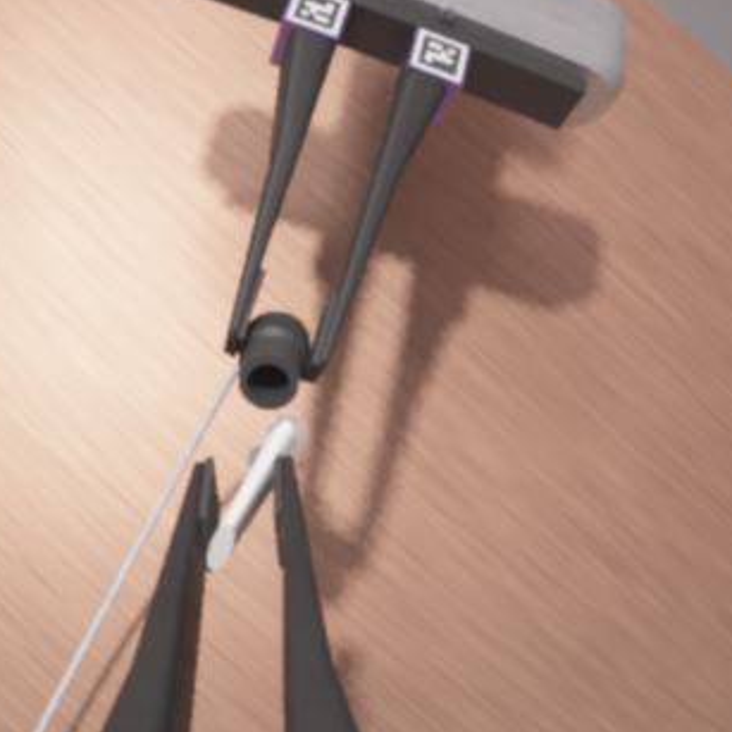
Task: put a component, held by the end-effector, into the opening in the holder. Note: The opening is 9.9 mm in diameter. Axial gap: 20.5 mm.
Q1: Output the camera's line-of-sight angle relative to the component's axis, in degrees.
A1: 35°
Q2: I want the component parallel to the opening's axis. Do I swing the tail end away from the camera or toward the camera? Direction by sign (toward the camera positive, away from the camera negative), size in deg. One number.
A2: +3
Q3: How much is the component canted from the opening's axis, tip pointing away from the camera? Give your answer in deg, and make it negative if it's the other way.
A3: -3
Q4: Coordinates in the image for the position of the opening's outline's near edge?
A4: (271, 364)
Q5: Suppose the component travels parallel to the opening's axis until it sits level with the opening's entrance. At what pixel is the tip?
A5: (296, 387)
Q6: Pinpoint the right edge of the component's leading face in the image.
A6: (310, 438)
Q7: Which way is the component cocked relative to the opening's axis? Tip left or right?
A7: Right
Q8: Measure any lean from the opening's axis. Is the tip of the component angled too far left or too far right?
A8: Too far right
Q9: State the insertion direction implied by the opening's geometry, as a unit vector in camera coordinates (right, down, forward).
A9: [0.06, -0.34, 0.94]
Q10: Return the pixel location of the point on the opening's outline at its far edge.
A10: (265, 402)
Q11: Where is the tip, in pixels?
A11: (289, 432)
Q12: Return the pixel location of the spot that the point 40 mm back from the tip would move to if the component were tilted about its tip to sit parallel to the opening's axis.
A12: (272, 549)
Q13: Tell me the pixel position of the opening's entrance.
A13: (268, 383)
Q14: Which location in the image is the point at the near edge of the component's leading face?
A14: (292, 414)
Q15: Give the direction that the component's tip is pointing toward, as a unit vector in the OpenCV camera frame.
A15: [0.28, -0.34, 0.90]
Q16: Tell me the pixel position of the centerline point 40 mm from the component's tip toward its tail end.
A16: (221, 546)
